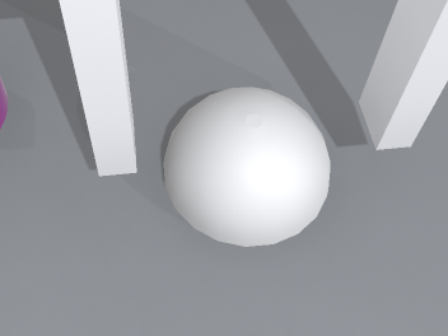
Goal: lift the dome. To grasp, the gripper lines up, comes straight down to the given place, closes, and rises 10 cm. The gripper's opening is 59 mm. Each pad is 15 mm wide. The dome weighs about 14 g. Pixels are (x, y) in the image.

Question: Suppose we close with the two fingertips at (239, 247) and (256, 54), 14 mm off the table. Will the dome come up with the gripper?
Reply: No
